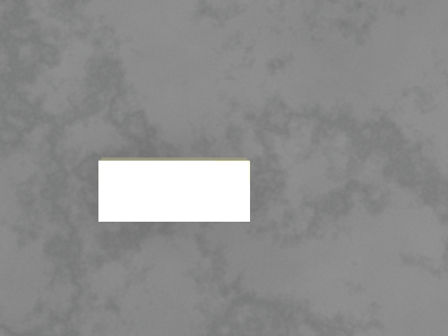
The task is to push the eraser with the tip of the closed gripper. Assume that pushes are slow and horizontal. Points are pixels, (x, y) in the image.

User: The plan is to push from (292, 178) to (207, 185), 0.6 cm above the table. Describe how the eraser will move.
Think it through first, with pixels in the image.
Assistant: In the image, it goes mostly left.
The center of mass is at (173, 188).
The push's line passes through the center of mass.
Pushing left, through the center of mass, slides it with almost no turn.
Answer: It slides along with almost no turn.
